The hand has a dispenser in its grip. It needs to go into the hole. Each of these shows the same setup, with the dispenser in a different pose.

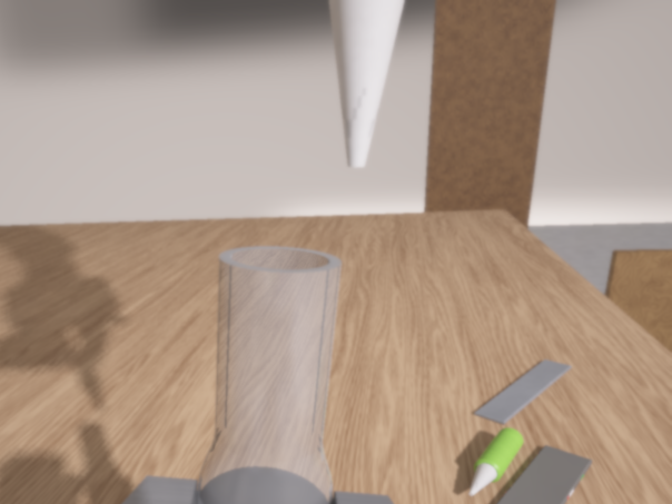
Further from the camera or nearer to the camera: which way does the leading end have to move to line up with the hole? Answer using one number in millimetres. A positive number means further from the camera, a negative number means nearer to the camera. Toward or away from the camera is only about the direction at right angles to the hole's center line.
-4.5
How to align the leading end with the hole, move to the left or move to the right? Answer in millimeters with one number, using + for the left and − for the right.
7.9
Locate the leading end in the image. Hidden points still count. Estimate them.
(356, 166)
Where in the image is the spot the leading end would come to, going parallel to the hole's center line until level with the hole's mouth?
(346, 254)

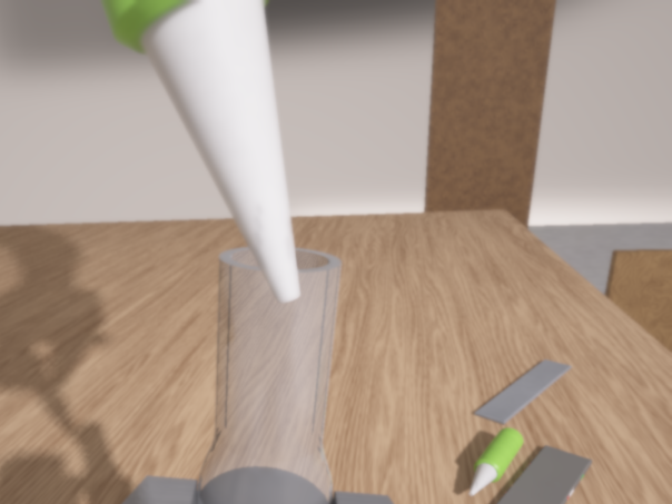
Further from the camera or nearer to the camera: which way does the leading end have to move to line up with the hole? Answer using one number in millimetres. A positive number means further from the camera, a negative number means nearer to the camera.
18.5
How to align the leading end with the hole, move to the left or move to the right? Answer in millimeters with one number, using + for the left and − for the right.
1.2
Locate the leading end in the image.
(288, 298)
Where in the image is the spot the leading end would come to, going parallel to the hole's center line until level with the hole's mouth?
(288, 304)

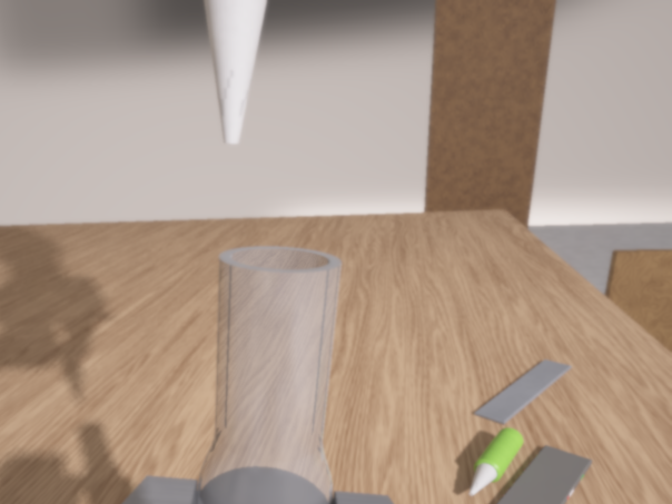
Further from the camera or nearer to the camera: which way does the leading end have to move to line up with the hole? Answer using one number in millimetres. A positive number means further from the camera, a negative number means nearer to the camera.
-10.5
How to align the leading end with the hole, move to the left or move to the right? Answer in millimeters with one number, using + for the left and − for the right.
-6.6
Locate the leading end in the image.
(231, 143)
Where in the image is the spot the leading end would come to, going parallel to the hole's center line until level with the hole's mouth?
(228, 240)

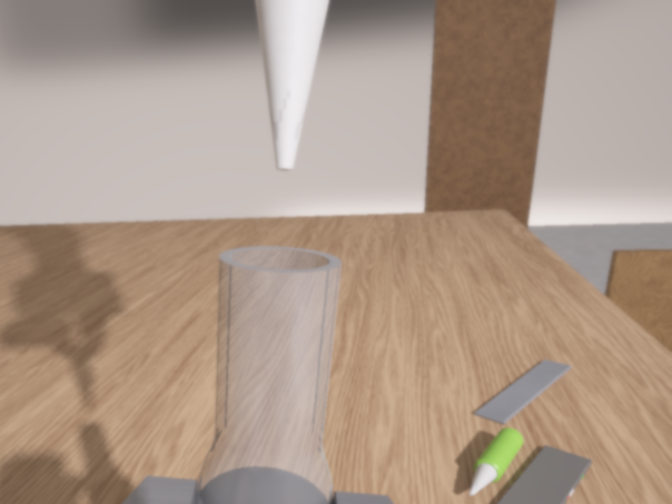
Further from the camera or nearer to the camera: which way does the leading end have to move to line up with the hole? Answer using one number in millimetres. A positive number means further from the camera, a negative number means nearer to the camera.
-4.9
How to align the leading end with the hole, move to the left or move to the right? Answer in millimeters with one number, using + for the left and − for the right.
-0.1
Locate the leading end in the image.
(284, 169)
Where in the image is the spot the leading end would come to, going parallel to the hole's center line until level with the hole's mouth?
(279, 250)

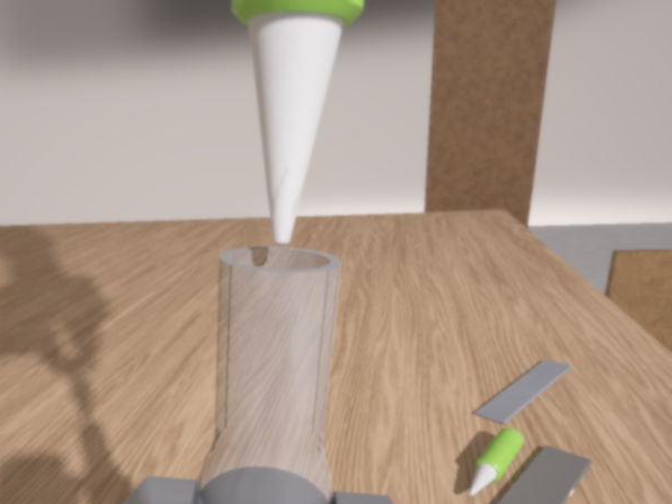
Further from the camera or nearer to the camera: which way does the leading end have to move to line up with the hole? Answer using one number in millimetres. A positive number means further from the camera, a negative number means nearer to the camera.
0.1
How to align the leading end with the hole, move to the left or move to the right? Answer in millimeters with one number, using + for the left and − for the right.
0.0
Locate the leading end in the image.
(281, 241)
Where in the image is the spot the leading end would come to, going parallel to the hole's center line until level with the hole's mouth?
(279, 258)

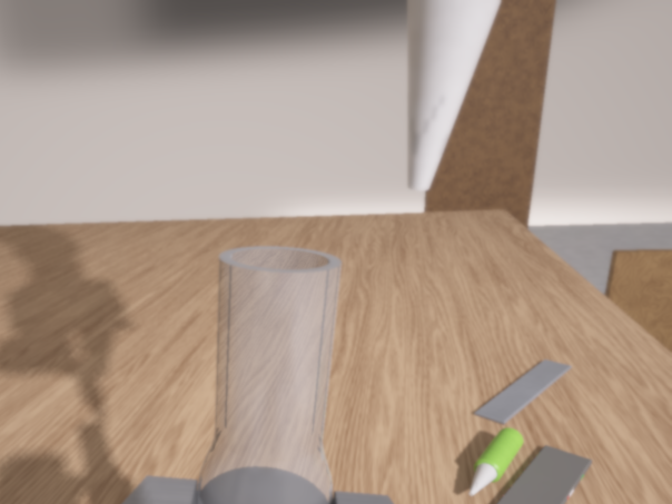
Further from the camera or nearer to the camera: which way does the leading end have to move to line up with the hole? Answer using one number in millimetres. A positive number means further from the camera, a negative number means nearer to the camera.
6.5
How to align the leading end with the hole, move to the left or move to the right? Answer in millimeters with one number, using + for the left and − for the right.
13.5
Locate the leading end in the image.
(418, 187)
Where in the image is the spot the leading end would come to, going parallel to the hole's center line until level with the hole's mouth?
(404, 280)

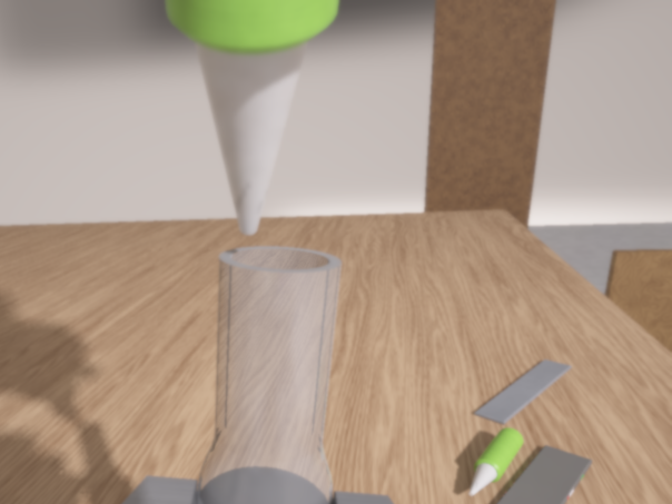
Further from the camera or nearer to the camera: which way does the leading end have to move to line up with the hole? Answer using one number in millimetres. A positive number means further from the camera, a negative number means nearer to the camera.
1.8
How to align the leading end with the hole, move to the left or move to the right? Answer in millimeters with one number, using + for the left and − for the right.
-3.8
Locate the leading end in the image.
(248, 228)
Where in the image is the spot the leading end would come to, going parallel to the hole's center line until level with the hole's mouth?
(247, 259)

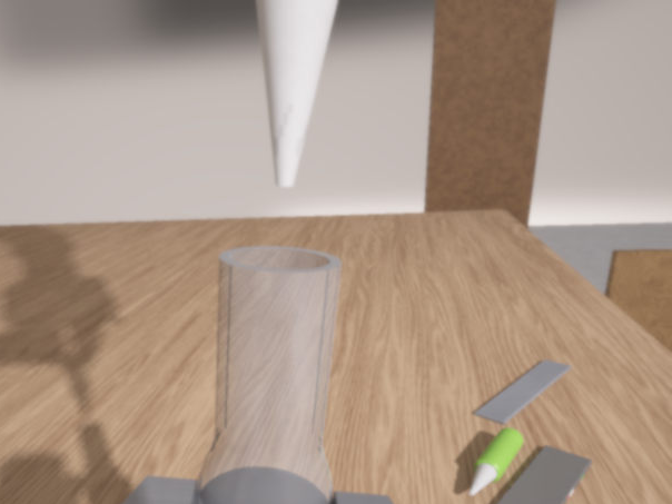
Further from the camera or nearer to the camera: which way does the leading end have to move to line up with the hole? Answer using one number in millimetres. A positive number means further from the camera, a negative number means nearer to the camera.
0.0
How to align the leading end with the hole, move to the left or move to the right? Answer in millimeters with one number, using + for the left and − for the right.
0.0
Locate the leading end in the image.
(284, 185)
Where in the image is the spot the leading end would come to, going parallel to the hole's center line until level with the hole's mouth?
(279, 258)
